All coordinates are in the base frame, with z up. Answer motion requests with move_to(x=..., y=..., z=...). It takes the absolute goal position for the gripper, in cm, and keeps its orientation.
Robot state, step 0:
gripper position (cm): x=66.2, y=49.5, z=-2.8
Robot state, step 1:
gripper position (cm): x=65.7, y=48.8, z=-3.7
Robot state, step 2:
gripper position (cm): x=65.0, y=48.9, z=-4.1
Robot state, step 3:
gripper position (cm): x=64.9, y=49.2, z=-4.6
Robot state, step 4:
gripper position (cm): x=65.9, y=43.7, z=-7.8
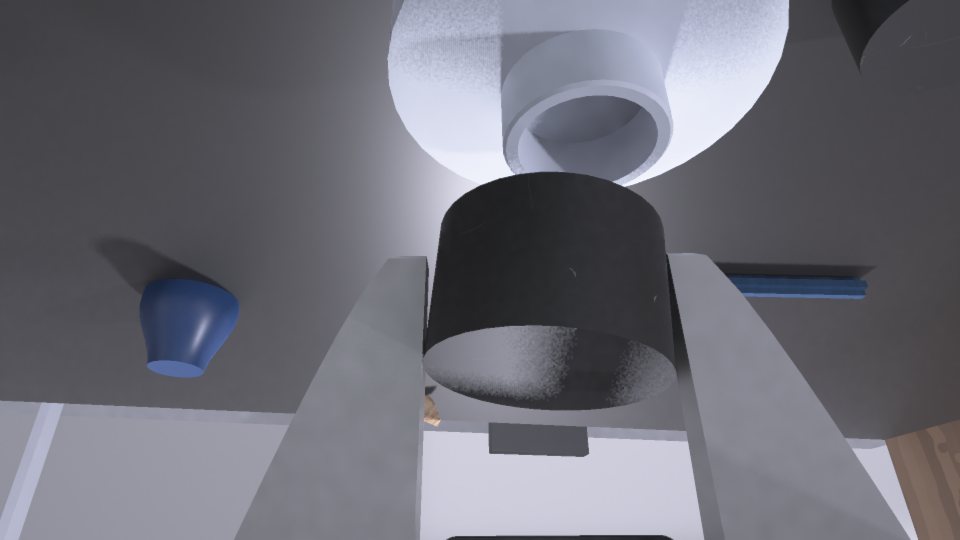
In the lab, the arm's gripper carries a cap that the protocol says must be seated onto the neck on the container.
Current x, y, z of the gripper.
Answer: x=65.9, y=43.7, z=-7.8
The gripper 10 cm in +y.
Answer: move_to(x=65.9, y=53.7, z=-7.8)
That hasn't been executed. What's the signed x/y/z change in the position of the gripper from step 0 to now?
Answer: x=-0.3, y=-5.8, z=-5.0
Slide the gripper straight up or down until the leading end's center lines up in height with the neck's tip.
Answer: move_to(x=65.9, y=43.7, z=-9.6)
